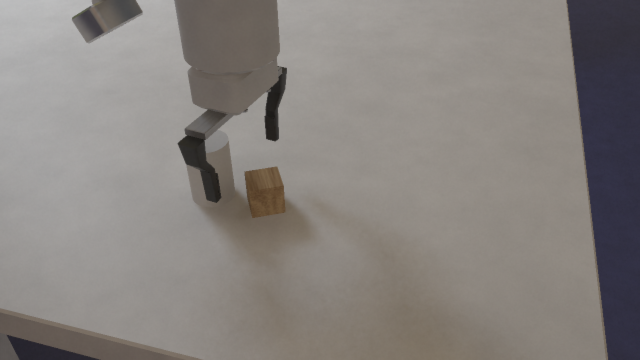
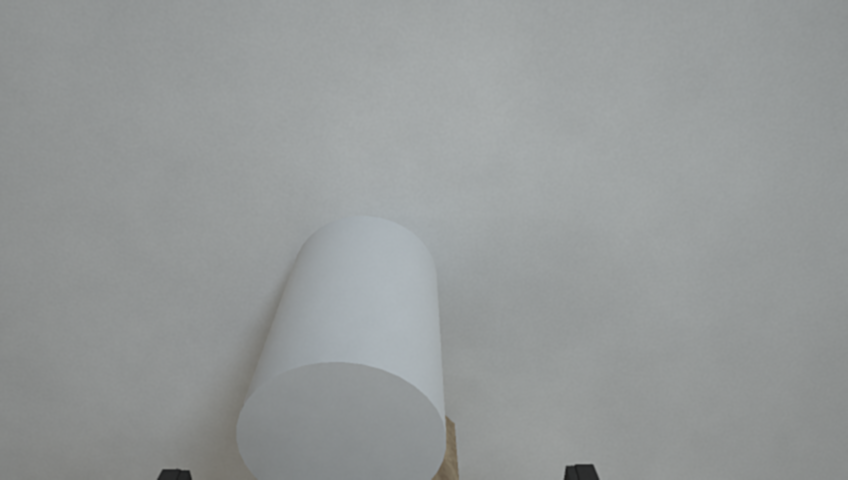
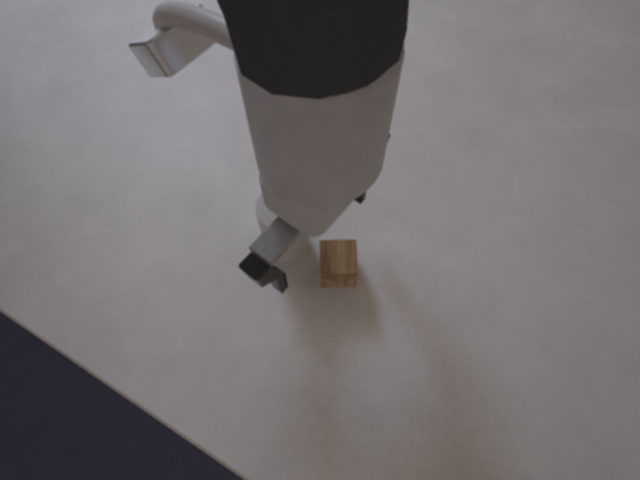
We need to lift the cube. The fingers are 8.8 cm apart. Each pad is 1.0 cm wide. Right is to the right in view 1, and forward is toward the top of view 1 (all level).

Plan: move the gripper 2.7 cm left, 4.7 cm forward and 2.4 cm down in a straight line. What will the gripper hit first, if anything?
The plastic cylinder
